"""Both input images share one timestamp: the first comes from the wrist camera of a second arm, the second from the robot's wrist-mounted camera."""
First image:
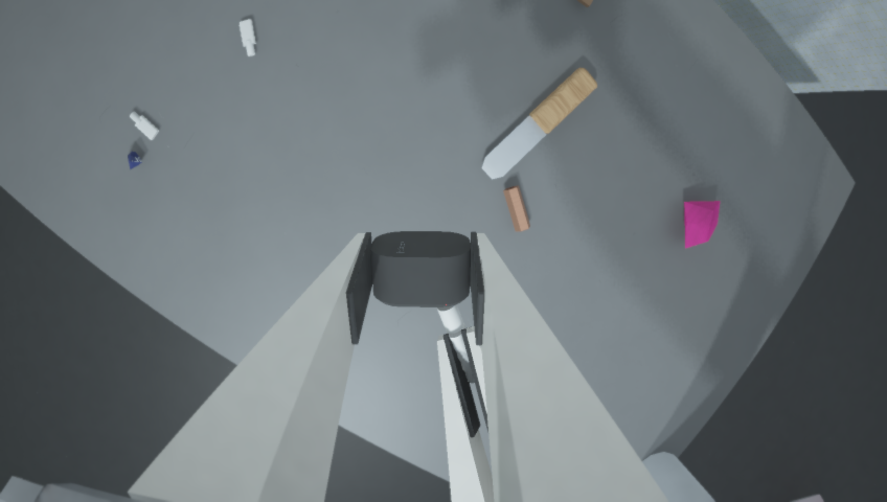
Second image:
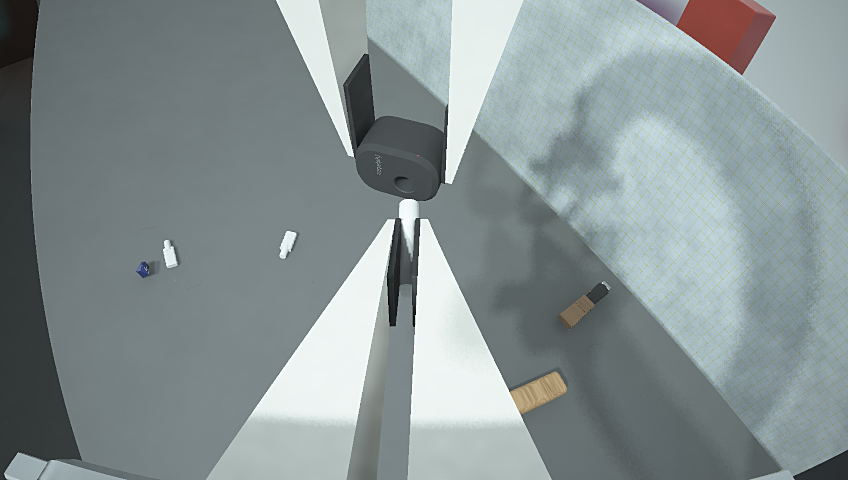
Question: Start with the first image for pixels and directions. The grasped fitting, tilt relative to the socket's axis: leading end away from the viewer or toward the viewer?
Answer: Toward
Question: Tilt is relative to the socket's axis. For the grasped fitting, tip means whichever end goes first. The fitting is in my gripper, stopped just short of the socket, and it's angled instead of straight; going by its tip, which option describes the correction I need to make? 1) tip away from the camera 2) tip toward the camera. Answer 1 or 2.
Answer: 1
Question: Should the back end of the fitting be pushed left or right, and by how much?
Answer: Left, 19°
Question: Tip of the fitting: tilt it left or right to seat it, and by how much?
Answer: Right by 19°
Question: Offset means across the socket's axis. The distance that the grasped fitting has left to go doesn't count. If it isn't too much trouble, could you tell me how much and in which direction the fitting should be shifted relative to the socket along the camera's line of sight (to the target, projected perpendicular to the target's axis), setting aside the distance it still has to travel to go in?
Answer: 1.2 mm toward the camera
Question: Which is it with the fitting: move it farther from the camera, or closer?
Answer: Move it closer to the camera, 1.2 mm.
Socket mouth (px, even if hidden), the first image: (433, 289)
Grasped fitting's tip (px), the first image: (446, 305)
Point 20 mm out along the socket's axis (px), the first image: (433, 344)
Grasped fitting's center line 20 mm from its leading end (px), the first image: (465, 351)
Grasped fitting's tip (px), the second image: (409, 204)
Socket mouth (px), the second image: (404, 184)
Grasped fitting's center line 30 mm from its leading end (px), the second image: (407, 291)
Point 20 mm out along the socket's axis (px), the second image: (381, 231)
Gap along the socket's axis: 6.1 mm
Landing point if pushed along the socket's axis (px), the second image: (415, 190)
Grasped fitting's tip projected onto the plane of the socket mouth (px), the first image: (446, 287)
